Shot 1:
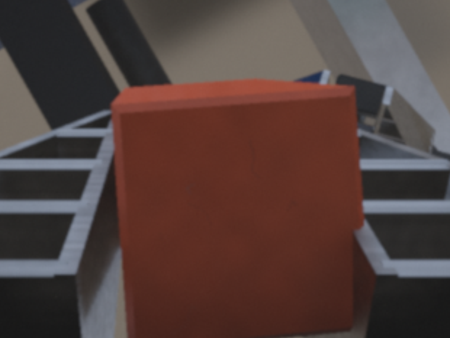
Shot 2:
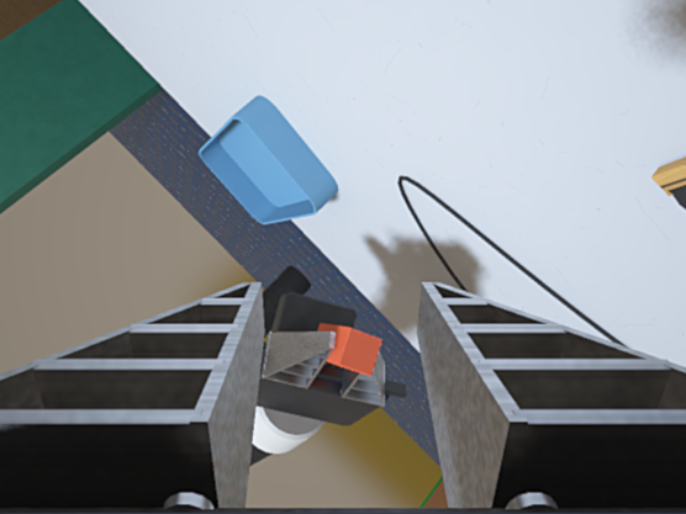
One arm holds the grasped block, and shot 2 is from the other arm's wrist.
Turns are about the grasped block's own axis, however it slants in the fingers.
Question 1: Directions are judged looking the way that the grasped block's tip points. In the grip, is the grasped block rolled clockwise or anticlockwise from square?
anticlockwise
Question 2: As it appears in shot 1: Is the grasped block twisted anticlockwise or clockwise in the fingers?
anticlockwise
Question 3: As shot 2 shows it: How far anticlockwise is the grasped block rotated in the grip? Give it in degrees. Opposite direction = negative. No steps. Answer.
-4
